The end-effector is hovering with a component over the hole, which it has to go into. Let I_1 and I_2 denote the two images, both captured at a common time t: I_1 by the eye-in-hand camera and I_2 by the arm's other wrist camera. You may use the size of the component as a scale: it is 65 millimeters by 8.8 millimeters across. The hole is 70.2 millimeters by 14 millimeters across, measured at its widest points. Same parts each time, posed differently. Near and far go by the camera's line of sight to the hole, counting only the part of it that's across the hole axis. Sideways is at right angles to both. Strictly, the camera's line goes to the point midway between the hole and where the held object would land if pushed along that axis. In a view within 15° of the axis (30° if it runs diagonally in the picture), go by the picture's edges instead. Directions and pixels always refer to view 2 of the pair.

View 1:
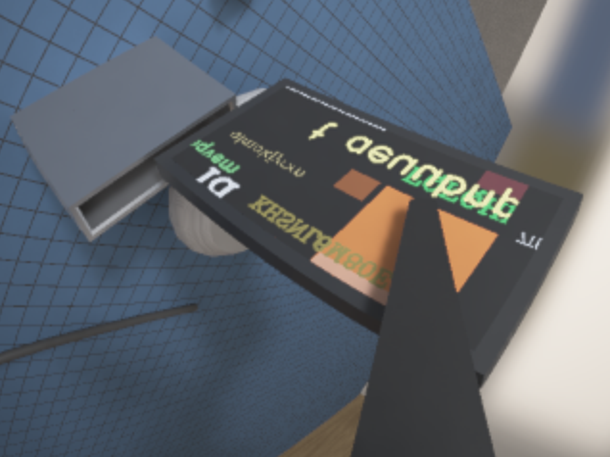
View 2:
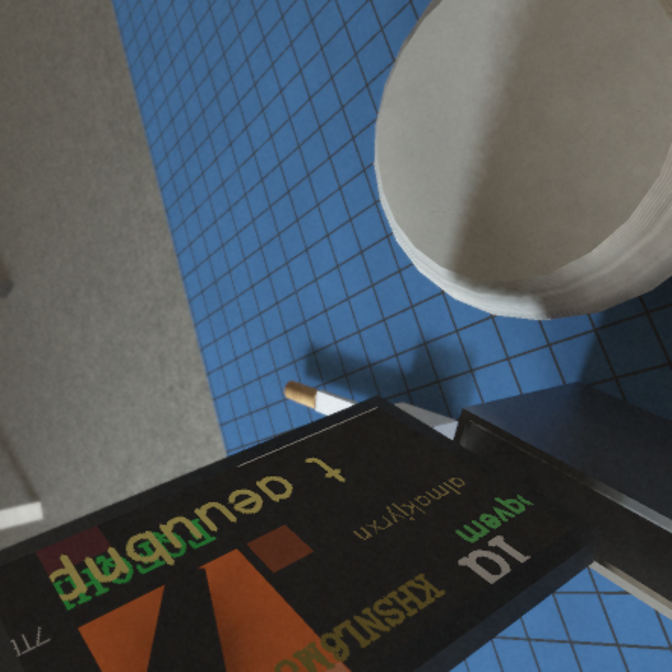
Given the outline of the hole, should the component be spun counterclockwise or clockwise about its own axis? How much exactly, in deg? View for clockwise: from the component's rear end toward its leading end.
Counterclockwise, 2°
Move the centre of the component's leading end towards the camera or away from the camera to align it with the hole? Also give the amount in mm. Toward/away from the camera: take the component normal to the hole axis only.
Towards, 20.5 mm
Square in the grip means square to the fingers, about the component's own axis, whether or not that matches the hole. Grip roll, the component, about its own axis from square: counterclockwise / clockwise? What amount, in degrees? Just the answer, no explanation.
0°
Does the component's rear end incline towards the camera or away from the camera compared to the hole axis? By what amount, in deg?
Away, 6°
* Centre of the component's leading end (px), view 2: [471, 466]
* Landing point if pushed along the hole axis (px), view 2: [478, 464]

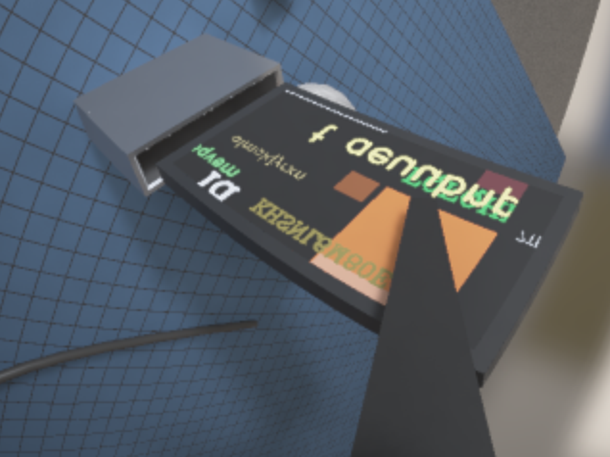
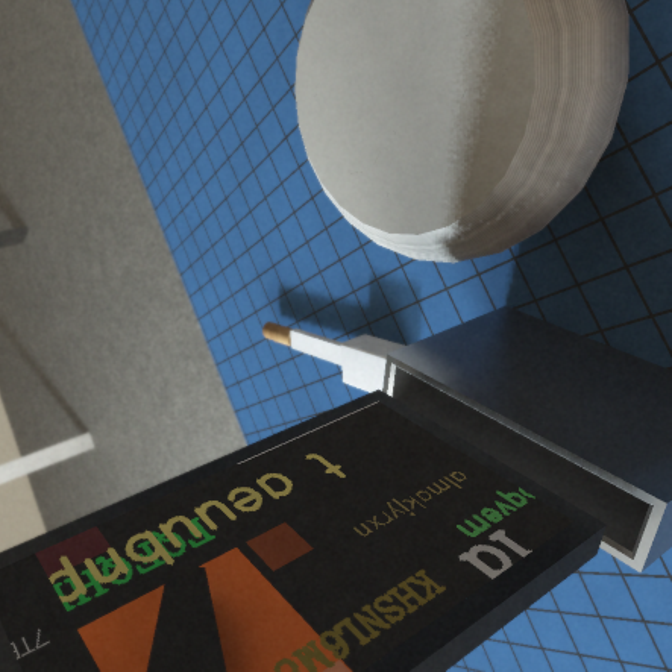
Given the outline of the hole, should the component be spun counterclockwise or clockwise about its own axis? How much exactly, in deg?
0°
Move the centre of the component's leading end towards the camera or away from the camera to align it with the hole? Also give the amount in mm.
Towards, 1.8 mm
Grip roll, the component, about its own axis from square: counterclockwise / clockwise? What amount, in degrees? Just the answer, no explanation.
0°
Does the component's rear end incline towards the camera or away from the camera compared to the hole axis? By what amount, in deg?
0°
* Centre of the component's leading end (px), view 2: [473, 460]
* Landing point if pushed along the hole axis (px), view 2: [491, 450]

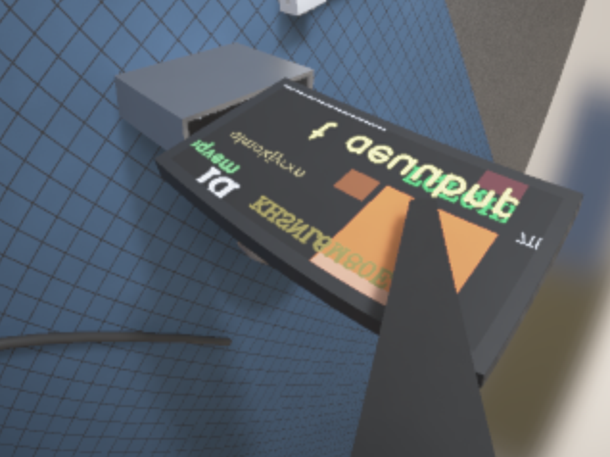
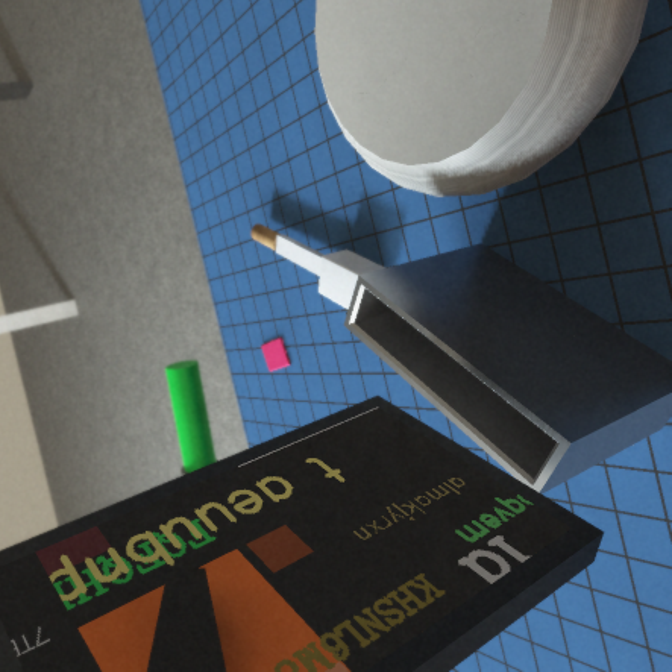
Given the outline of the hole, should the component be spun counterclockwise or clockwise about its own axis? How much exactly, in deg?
Clockwise, 13°
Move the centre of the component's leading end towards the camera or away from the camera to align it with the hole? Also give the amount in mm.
Away, 5.9 mm
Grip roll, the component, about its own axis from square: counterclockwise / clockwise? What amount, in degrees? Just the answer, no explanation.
0°
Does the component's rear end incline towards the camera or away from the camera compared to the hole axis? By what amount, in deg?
Towards, 3°
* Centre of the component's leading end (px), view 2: [471, 467]
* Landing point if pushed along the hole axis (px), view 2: [499, 453]

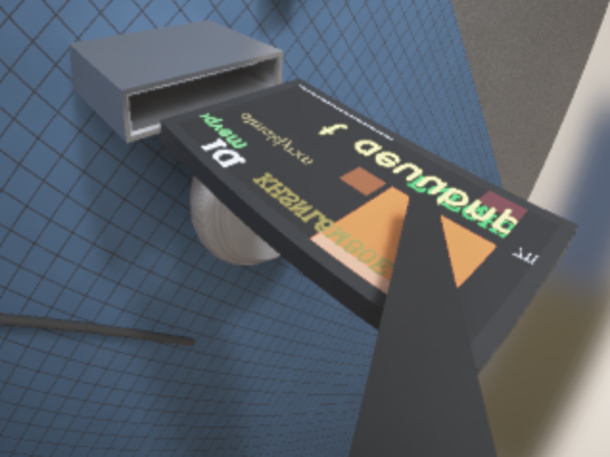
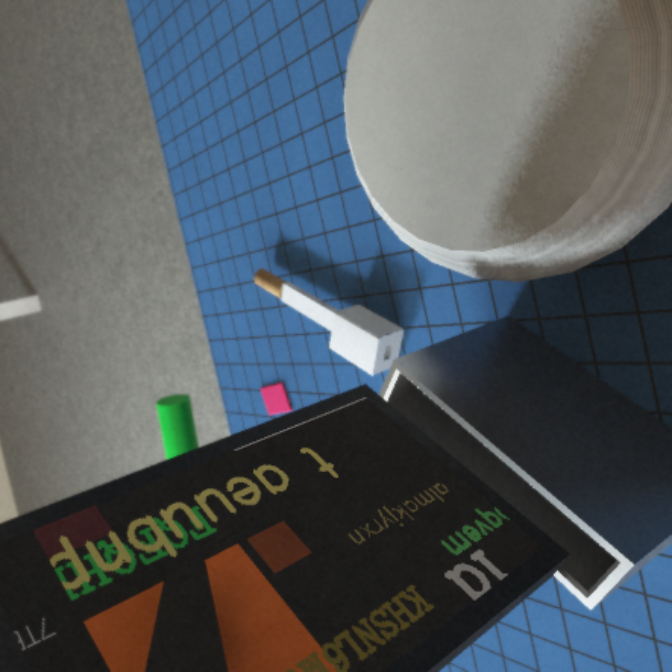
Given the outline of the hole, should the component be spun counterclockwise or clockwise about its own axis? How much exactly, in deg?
Clockwise, 1°
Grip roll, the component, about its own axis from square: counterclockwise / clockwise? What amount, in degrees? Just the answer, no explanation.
Clockwise, 13°
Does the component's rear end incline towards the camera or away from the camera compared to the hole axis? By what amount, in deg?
Towards, 5°
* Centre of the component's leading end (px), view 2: [449, 470]
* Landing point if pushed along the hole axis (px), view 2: [475, 456]

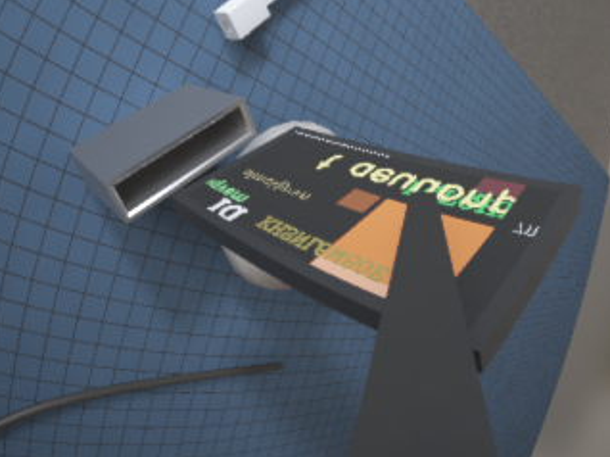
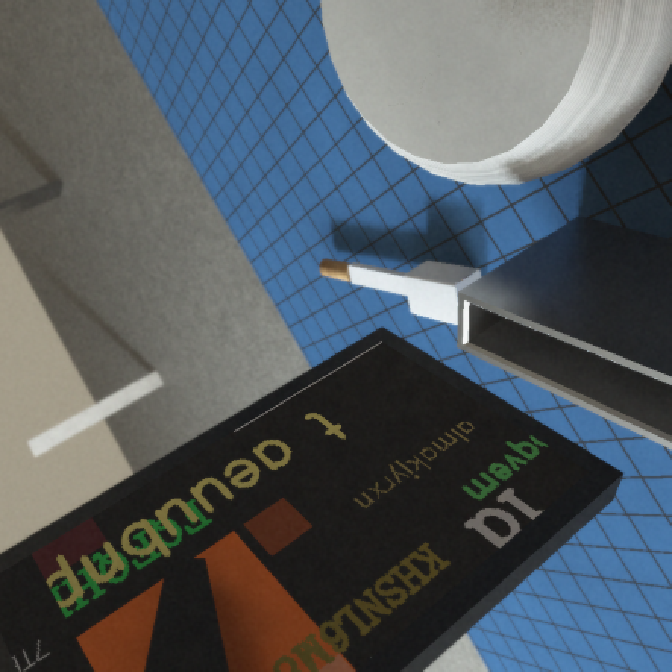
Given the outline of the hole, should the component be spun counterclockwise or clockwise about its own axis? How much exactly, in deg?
Counterclockwise, 6°
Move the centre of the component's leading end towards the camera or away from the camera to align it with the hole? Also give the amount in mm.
Towards, 2.1 mm
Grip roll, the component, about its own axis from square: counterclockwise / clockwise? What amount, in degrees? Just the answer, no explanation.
Clockwise, 6°
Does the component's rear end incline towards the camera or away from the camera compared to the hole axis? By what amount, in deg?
Towards, 1°
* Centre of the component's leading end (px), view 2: [483, 401]
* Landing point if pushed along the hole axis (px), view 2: [551, 351]

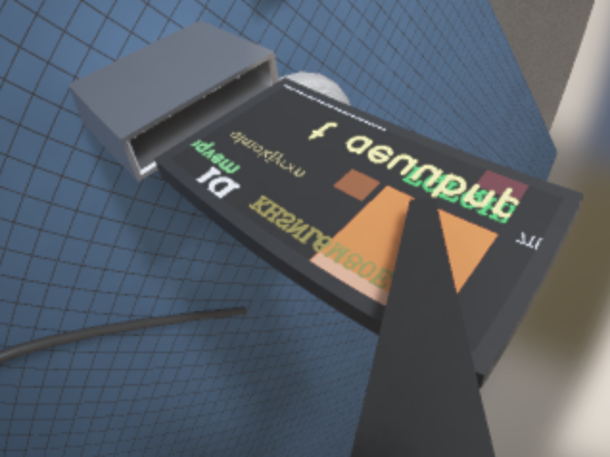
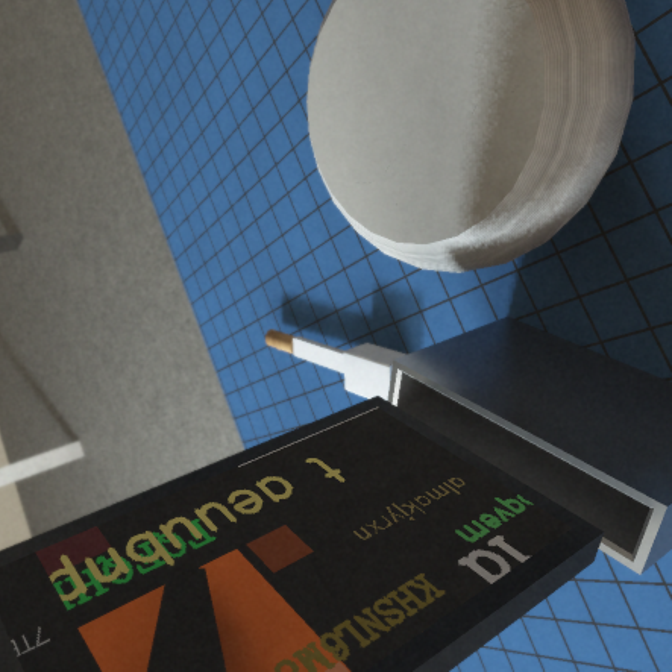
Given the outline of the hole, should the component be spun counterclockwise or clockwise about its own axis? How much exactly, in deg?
0°
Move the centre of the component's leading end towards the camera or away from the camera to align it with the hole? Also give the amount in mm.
0.0 mm
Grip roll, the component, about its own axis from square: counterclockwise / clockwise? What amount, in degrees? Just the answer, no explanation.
0°
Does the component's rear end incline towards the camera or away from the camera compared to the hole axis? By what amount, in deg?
0°
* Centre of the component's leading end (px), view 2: [471, 467]
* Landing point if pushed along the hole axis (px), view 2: [499, 452]
